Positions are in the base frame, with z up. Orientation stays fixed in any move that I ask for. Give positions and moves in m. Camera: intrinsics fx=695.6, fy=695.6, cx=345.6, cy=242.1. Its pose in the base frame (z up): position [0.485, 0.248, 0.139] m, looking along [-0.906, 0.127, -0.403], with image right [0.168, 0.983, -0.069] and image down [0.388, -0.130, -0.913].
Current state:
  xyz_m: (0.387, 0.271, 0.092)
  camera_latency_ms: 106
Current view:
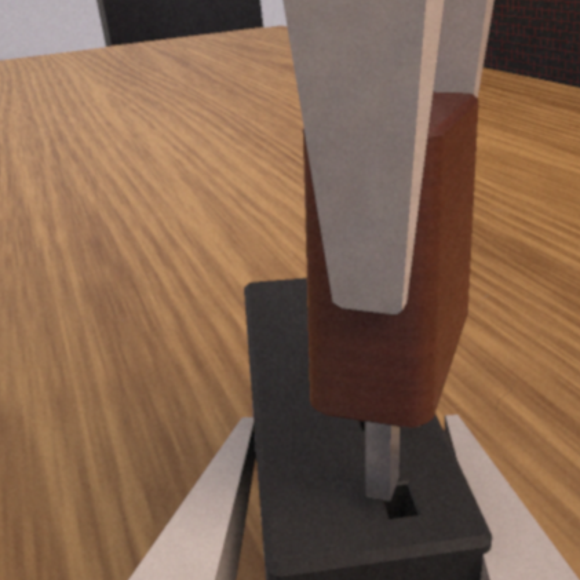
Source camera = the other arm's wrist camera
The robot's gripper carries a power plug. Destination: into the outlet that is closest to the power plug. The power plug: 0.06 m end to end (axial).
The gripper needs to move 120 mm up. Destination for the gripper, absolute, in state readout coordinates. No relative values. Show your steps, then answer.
Now at (0.387, 0.271, 0.092)
Move by (0.000, 0.000, 0.120)
x: 0.387 + 0.000 = 0.387
y: 0.271 + 0.000 = 0.271
z: 0.092 + 0.120 = 0.212
Answer: (0.387, 0.271, 0.212)
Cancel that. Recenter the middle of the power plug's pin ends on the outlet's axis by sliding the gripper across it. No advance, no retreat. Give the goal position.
(0.386, 0.269, 0.092)
